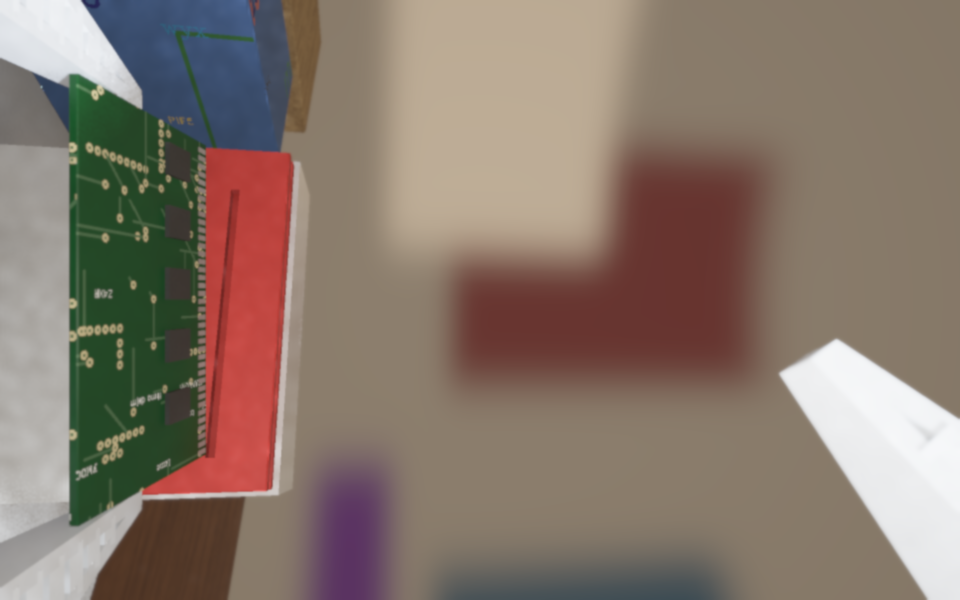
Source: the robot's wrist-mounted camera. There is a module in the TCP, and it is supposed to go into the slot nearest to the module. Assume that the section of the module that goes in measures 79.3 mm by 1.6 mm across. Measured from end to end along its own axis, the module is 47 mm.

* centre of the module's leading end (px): [203, 300]
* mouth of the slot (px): [223, 315]
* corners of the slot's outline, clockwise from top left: [230, 191], [239, 192], [215, 454], [205, 454]
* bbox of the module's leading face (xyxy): [200, 152, 206, 447]
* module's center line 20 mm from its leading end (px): [159, 300]
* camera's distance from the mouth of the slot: 18.2 cm
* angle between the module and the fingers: 0 degrees
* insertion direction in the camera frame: [-0.16, 0.25, 0.95]
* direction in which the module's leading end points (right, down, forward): [0.00, 0.00, 1.00]
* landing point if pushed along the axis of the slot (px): [225, 318]
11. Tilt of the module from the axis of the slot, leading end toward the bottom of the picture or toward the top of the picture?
up
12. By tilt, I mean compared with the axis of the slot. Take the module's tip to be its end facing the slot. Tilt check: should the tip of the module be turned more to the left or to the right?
left
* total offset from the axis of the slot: 0.9 mm
